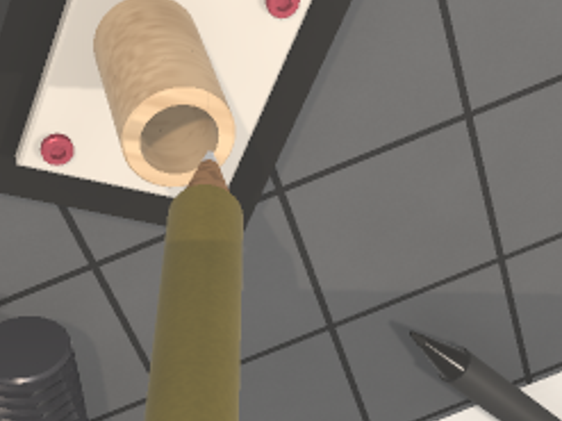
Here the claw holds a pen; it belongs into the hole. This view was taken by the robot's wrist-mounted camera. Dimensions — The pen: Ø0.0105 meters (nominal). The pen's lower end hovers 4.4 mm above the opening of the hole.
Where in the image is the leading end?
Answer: (210, 154)

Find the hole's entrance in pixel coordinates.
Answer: (179, 140)

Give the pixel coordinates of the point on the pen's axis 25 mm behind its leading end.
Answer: (204, 235)

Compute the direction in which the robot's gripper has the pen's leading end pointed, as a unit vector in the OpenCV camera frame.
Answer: [-0.01, -0.59, 0.81]

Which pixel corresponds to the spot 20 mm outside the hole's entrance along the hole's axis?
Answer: (206, 216)

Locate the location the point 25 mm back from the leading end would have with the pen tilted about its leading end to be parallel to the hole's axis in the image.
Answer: (247, 254)

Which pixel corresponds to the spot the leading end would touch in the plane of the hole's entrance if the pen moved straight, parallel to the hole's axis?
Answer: (204, 138)

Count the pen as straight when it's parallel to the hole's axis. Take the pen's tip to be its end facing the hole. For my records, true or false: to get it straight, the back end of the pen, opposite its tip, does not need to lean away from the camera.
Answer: False

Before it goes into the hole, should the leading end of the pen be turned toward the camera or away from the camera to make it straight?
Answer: toward

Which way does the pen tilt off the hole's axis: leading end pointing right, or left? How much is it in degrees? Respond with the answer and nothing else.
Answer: Right, 11 degrees

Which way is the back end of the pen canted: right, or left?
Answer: It's canted left.

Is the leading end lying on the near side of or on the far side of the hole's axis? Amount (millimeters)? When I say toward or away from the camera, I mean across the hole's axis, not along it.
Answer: Far side, 1.2 mm

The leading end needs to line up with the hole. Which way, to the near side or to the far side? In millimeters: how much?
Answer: Near side, 1.2 mm
